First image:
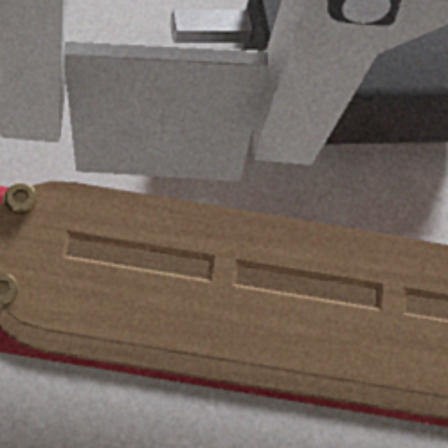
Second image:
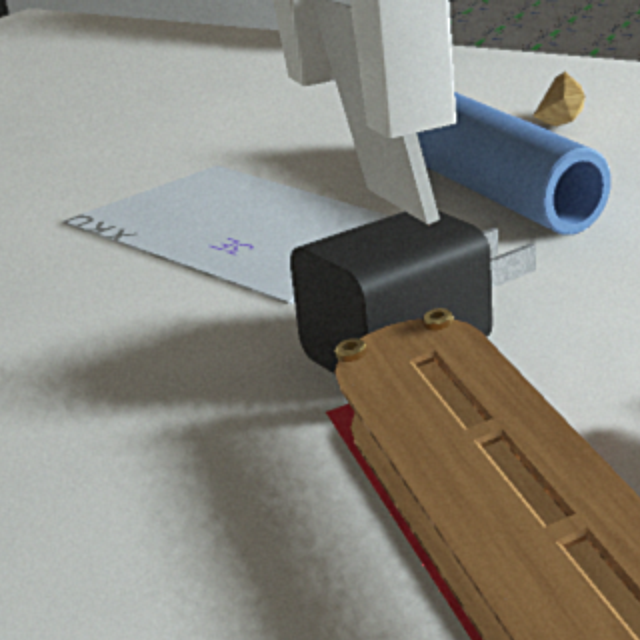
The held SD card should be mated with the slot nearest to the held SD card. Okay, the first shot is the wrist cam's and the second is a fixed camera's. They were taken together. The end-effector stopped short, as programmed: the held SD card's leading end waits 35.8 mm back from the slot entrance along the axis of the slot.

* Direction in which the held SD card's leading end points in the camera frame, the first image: [0.01, 0.35, 0.94]
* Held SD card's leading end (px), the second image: [402, 204]
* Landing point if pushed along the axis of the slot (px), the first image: [136, 260]
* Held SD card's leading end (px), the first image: [158, 170]
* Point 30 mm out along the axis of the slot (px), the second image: [415, 235]

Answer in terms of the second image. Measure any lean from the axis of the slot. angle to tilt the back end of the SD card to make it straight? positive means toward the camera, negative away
+3°

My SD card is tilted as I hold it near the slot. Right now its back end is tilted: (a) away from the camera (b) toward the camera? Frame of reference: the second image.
a

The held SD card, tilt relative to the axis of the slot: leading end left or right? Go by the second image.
Right

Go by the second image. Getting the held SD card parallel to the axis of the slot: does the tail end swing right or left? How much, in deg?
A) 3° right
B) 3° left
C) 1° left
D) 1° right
A

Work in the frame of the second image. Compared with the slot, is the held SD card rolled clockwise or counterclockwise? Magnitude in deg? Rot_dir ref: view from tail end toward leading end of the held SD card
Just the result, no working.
Counterclockwise, 5°
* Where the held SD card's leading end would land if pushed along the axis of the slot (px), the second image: [443, 389]
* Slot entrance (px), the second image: [449, 387]
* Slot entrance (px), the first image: [138, 256]
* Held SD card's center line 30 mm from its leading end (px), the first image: [165, 61]
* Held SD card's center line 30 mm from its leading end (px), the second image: [347, 14]
